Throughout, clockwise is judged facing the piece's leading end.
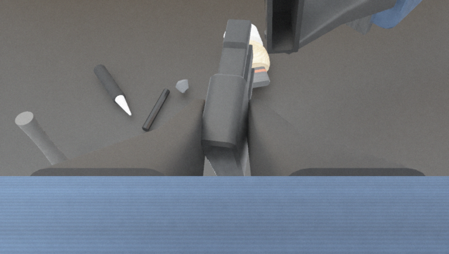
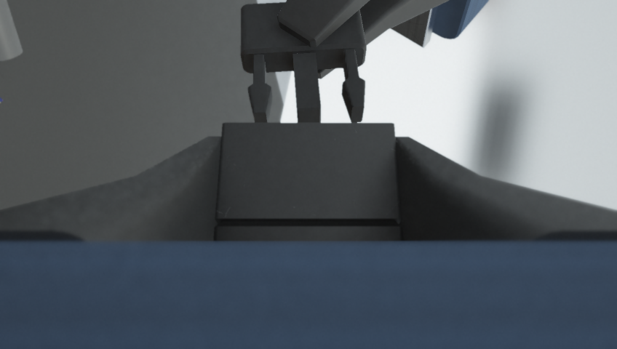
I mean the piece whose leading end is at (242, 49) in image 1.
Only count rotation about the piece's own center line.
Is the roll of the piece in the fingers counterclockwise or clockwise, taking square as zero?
Clockwise

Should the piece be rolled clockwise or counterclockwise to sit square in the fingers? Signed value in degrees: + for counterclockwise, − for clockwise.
6
